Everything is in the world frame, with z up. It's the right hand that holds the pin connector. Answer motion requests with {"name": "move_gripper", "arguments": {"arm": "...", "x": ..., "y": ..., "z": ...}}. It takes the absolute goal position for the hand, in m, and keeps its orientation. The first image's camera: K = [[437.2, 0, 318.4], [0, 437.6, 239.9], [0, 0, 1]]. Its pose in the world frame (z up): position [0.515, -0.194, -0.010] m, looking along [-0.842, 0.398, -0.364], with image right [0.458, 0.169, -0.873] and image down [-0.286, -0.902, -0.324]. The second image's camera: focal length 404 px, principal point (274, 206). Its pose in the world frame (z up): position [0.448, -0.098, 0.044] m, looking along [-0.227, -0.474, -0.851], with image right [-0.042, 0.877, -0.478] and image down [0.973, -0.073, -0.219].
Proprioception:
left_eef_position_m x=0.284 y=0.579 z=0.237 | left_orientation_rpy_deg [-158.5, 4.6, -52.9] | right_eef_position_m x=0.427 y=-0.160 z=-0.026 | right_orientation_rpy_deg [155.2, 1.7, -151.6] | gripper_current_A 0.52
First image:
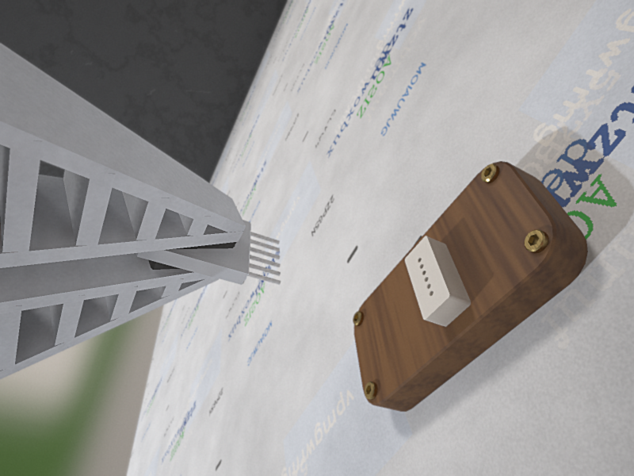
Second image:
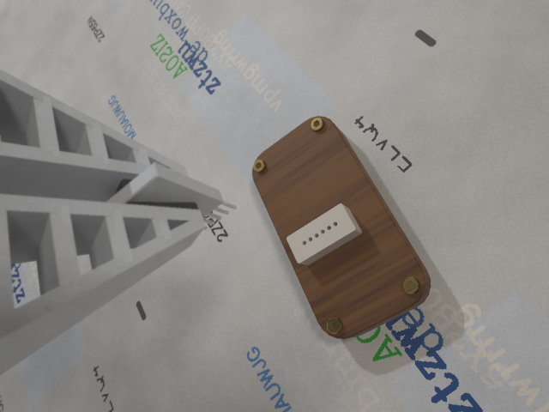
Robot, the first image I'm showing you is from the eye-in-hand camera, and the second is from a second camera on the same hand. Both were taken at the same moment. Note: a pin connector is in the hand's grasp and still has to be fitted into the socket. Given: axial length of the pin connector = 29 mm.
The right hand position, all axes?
x=0.427 y=-0.160 z=-0.026
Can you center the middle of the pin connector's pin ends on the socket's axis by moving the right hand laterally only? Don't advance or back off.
{"name": "move_gripper", "arguments": {"arm": "right", "x": 0.424, "y": -0.149, "z": -0.026}}
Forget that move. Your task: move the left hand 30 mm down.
{"name": "move_gripper", "arguments": {"arm": "left", "x": 0.284, "y": 0.579, "z": 0.207}}
